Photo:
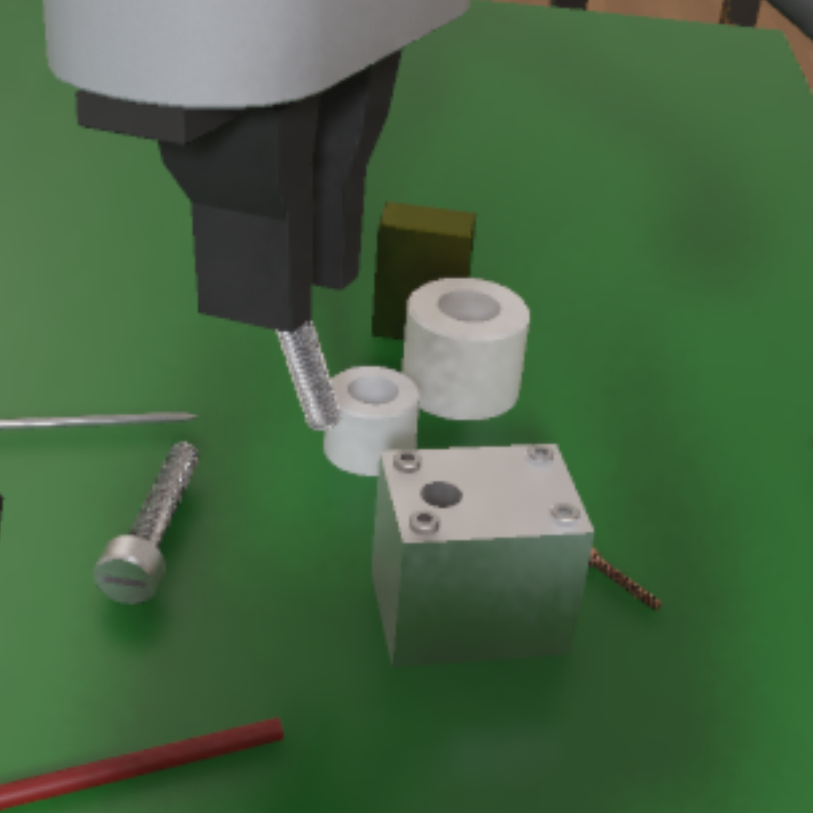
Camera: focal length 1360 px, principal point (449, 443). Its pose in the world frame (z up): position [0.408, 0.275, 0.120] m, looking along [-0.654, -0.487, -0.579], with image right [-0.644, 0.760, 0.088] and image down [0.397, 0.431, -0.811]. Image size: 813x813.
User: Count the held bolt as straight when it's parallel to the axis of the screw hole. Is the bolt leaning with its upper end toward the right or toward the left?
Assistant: Its upper end is leaning toward the left.
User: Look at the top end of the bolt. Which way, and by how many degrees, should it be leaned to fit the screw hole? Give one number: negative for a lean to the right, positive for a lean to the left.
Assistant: -16.1°
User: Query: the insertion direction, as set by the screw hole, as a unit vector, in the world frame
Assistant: [0.00, 0.00, -1.00]
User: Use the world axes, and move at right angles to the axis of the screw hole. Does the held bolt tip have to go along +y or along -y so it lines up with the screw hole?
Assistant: +y
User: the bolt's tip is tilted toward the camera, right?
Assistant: no
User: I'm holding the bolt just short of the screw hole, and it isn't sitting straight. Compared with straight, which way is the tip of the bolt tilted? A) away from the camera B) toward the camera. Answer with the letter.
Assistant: A
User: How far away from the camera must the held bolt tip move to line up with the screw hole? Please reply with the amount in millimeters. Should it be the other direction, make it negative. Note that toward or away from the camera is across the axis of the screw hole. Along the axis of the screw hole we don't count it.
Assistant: -11.9
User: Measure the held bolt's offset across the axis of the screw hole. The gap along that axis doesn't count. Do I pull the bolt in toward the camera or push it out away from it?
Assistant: Pull it in toward the camera, 11.9 mm.
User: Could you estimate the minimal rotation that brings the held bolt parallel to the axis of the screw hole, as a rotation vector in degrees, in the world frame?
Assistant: [-10, -13, 0]
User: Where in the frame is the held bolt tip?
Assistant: (324, 420)
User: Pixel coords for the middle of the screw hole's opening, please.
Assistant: (441, 494)
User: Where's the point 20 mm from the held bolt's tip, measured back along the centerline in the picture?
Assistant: (302, 349)
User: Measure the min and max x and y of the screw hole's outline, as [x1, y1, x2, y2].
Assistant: [420, 481, 462, 507]
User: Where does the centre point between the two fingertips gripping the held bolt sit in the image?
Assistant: (281, 293)
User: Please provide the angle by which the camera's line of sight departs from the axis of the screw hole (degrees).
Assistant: 52.5°
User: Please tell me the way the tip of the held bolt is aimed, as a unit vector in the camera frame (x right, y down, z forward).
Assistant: [0.19, 0.76, 0.62]
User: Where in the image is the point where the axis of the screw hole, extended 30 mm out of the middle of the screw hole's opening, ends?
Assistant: (453, 382)
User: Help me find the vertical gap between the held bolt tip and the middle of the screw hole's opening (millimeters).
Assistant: 9.5 mm
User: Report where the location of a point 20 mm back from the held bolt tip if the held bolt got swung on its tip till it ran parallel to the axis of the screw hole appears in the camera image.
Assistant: (328, 345)
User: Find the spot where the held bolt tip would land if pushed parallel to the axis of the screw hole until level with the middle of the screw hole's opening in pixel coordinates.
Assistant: (323, 454)
